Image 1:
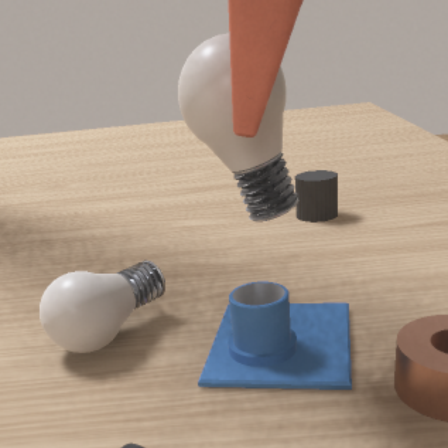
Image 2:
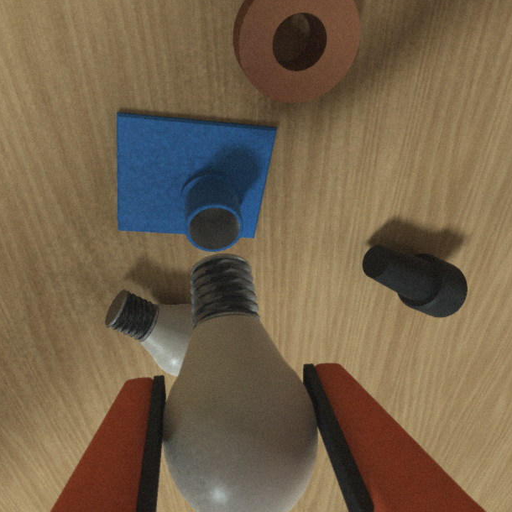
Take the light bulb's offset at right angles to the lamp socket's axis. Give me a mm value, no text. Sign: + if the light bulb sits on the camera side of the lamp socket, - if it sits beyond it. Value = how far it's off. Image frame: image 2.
7.0
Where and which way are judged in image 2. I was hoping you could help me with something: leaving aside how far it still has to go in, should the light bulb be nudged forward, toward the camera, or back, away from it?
back
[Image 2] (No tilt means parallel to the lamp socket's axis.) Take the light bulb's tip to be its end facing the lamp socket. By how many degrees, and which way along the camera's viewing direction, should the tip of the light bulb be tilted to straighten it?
16° away from the camera
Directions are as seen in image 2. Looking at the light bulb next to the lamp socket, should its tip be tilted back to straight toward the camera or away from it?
Its tip should be tilted back away from the camera.
